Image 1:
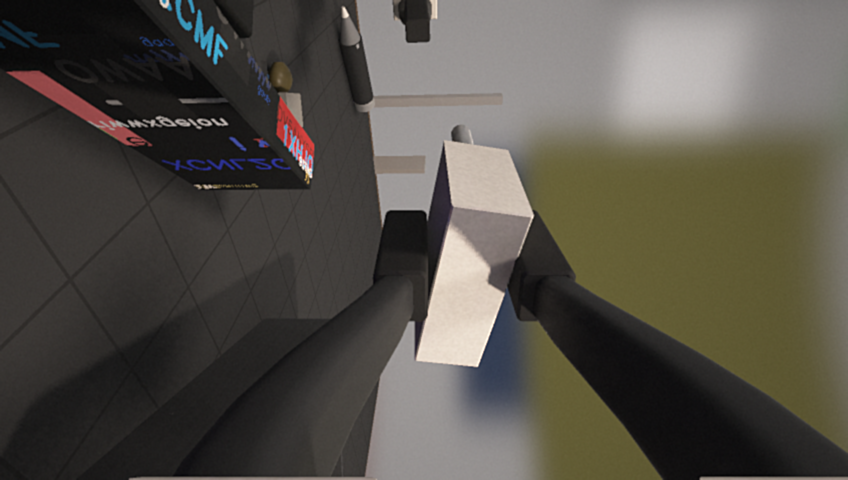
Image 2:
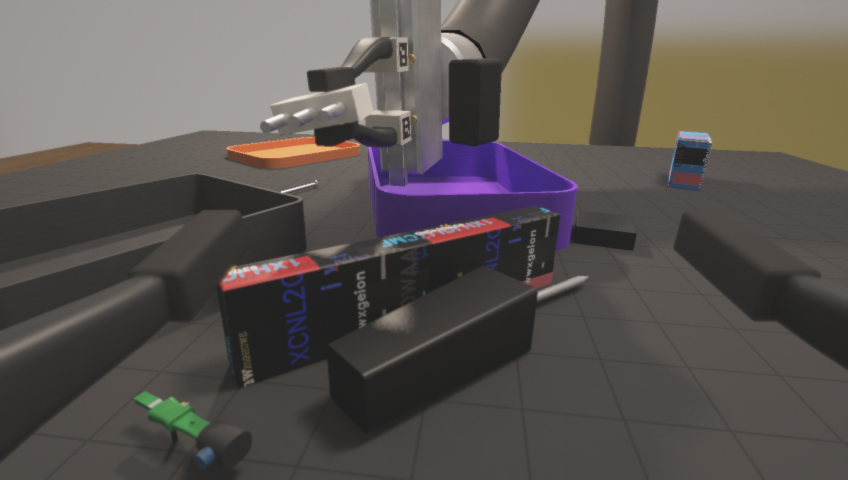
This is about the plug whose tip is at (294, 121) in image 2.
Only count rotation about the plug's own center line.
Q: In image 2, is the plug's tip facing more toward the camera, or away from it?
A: toward
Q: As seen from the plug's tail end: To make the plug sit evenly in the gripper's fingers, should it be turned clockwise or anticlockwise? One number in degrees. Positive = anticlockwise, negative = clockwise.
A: +10
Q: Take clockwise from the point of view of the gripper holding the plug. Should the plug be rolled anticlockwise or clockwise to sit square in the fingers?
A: anticlockwise
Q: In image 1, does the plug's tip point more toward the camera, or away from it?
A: away
